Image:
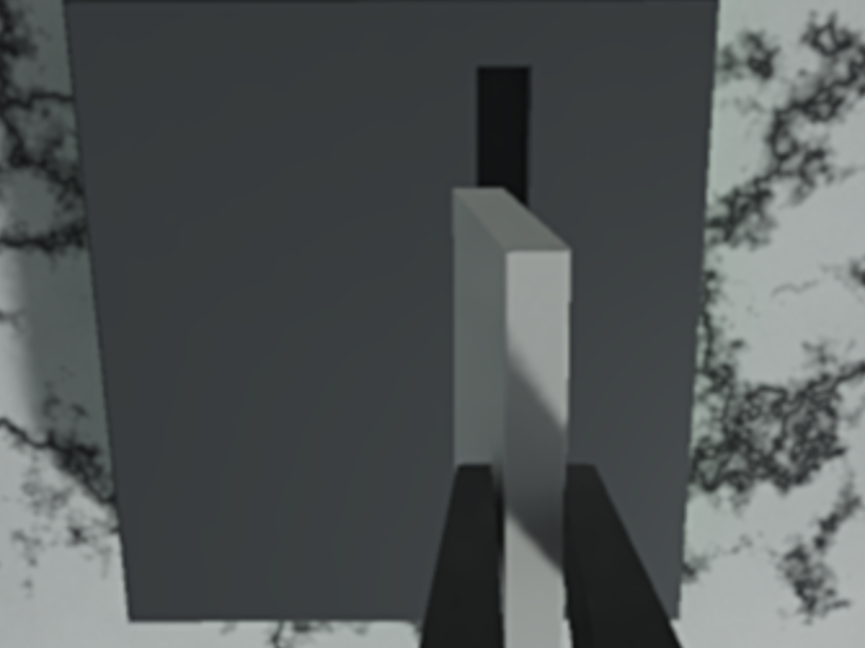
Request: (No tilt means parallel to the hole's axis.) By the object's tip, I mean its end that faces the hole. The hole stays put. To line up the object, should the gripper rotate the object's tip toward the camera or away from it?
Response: Rotate the tip 6° toward the camera.
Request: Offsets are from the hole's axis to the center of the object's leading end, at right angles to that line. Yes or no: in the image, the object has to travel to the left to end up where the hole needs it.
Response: No
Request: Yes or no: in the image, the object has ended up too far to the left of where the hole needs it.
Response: Yes
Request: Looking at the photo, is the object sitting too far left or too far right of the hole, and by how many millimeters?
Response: Too far left, 4 mm
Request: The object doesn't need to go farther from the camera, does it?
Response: No, it doesn't.
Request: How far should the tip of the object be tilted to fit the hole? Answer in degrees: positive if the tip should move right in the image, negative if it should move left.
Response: +6°
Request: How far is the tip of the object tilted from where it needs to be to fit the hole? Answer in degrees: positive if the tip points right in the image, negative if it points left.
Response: -6°
